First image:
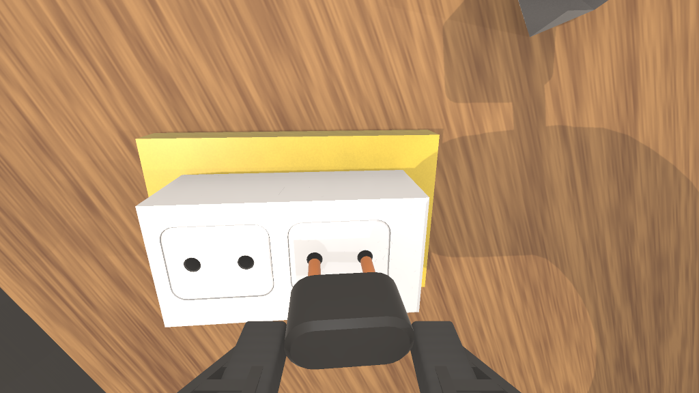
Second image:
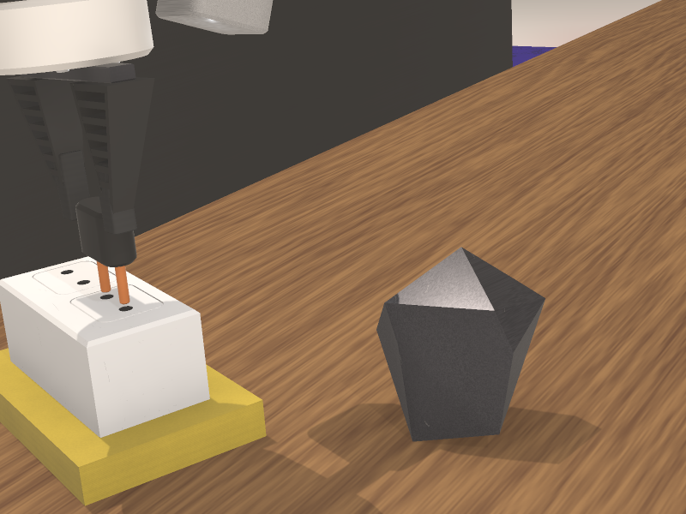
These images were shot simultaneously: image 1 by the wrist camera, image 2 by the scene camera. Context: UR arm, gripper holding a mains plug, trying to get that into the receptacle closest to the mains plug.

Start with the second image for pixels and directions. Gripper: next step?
It's lined up and straight, so guide it straight in.

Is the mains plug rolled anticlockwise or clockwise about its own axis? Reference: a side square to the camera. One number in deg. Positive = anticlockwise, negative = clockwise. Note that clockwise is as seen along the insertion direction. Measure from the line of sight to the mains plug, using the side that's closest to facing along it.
22
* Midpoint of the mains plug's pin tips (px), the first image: (340, 261)
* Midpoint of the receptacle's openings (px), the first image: (340, 258)
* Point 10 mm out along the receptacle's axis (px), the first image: (341, 272)
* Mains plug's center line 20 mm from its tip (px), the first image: (344, 295)
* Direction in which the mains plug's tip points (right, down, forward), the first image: [-0.09, -0.35, 0.93]
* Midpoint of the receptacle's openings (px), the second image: (116, 302)
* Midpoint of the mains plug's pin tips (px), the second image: (115, 297)
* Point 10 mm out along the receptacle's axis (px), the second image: (113, 280)
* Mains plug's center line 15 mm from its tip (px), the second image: (110, 264)
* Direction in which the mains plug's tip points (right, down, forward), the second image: [0.07, 0.94, 0.33]
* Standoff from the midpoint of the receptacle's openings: 2.6 mm
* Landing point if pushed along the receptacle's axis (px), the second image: (116, 302)
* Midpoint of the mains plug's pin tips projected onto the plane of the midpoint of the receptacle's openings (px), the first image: (340, 258)

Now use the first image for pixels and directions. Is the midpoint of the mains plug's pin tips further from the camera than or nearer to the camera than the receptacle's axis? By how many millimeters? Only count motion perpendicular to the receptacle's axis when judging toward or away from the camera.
0.0 mm
